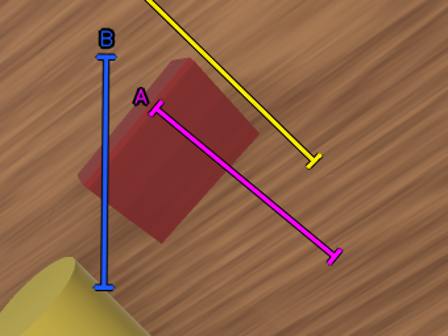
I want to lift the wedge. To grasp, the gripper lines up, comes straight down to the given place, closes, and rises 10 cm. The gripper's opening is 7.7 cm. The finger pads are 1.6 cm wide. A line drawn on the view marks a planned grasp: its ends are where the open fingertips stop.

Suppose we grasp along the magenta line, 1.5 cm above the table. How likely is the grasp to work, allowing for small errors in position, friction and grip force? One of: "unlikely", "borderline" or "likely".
unlikely
